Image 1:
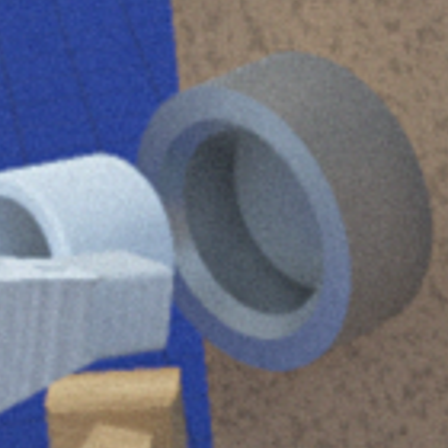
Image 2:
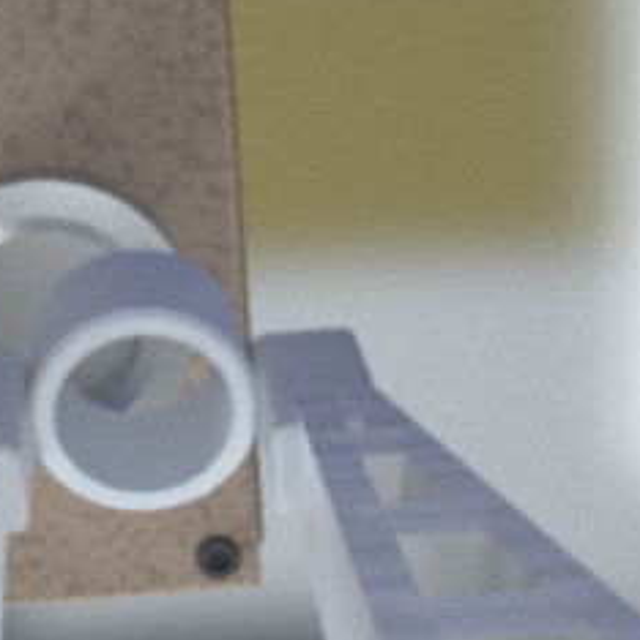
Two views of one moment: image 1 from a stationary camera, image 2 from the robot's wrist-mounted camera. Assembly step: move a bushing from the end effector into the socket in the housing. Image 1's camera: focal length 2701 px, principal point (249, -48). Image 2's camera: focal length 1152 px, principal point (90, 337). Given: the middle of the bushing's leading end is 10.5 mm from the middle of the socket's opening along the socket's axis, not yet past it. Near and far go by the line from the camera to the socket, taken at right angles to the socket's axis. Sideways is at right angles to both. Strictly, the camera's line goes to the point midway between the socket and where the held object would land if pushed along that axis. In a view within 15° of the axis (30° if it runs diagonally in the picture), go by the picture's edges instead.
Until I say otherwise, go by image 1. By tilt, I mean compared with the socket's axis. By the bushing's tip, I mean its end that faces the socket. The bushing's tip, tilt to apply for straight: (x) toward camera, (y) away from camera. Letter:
x
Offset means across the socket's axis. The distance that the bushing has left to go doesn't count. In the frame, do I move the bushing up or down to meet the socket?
down
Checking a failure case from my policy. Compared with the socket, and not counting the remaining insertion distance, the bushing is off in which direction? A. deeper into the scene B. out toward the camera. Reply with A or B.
A
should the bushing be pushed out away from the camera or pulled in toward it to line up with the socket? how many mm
pulled in toward the camera, 9 mm
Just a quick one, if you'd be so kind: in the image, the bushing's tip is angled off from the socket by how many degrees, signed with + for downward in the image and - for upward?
+9°
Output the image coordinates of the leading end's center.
(110, 247)
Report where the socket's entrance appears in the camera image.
(239, 229)
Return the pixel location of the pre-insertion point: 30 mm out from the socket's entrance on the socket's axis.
(38, 324)
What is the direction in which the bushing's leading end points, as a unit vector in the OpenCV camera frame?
[0.70, -0.09, 0.71]
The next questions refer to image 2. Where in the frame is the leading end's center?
(136, 343)
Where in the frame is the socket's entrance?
(45, 331)
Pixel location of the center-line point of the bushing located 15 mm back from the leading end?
(143, 416)
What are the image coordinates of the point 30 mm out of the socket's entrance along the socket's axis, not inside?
(25, 422)
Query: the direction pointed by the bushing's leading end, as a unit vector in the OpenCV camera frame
[-0.01, -0.43, 0.90]
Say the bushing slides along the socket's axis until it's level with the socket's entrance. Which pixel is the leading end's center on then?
(134, 317)
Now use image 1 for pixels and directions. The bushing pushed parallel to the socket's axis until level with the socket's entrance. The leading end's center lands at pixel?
(177, 216)
